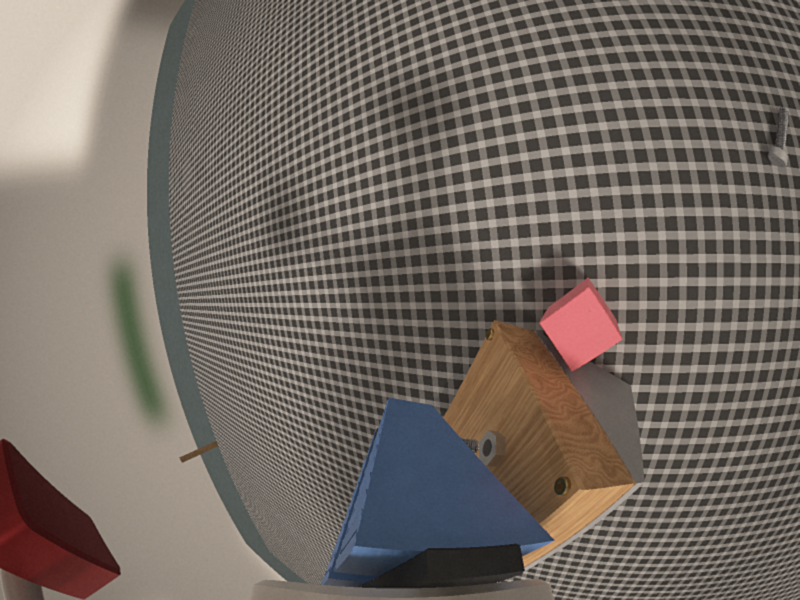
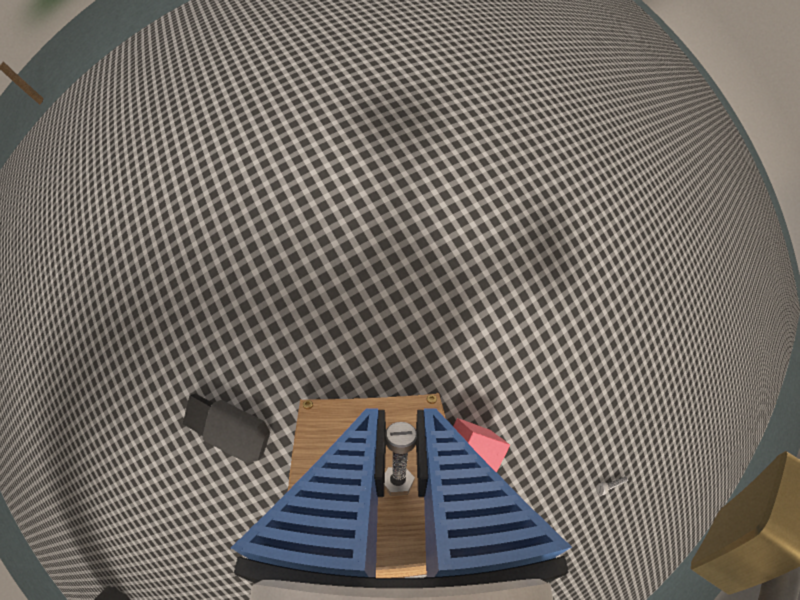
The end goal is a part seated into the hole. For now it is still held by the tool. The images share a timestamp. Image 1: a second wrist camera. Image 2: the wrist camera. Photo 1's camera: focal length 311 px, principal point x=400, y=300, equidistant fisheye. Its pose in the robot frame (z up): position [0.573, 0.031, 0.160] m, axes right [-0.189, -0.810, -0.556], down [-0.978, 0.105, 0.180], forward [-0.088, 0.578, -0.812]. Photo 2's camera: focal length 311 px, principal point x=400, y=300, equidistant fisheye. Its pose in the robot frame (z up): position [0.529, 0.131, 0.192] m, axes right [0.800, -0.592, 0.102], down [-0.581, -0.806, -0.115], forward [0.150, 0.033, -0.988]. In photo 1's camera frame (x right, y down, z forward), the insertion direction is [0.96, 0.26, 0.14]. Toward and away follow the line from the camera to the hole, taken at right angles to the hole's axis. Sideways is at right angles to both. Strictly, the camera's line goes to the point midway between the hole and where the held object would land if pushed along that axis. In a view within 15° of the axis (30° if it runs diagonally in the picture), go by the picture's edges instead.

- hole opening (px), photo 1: x=487, y=447
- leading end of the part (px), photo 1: x=475, y=447
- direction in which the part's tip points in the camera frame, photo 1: [0.96, 0.26, 0.14]
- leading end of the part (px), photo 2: x=399, y=474
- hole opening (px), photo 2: x=397, y=479
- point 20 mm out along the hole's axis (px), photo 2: x=398, y=457
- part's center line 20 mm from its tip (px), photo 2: x=400, y=450
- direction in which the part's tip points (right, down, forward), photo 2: [-0.03, 0.86, 0.51]
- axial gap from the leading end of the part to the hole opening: 5 mm
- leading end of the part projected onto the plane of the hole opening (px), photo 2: x=398, y=479
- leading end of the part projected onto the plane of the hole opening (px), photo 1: x=487, y=448
